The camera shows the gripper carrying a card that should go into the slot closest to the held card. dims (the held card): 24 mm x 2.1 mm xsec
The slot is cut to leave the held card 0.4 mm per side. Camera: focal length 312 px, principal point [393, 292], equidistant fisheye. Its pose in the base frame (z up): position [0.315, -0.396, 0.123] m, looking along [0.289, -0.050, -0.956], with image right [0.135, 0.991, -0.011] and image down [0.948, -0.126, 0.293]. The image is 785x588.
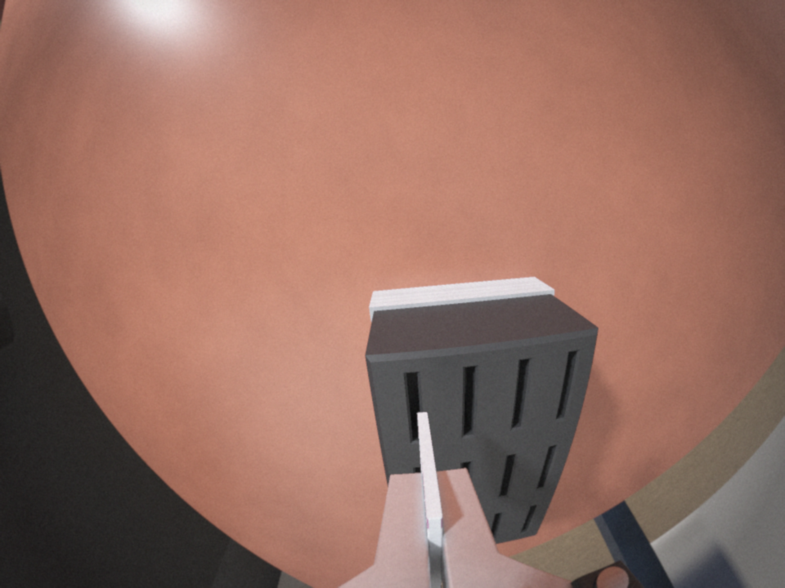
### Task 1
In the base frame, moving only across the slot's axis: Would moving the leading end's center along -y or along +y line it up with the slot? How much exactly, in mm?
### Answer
1 mm -y
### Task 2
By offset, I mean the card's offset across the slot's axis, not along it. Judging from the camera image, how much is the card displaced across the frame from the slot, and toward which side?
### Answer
2 mm toward the right
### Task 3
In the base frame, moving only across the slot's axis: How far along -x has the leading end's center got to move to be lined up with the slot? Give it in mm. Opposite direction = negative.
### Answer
2
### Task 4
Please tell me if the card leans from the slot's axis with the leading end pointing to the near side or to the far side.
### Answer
Far side
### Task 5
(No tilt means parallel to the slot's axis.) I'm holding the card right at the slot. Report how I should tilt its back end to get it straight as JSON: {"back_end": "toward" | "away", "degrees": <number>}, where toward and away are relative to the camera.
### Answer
{"back_end": "away", "degrees": 10}
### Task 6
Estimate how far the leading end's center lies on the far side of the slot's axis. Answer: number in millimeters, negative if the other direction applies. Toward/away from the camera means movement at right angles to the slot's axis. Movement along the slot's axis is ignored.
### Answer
2
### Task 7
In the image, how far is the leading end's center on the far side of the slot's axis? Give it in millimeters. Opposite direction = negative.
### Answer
2
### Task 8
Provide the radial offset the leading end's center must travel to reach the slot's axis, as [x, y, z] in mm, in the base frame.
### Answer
[-1.6, -1.5, 0.0]
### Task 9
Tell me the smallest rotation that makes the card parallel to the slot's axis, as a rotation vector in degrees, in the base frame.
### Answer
[1, 10, 0]
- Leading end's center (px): [424, 453]
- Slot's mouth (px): [415, 411]
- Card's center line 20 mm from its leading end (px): [430, 513]
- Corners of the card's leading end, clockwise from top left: [417, 412], [426, 411], [430, 488], [422, 489]
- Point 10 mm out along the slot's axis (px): [416, 435]
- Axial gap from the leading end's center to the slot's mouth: 15 mm
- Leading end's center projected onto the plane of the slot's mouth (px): [420, 414]
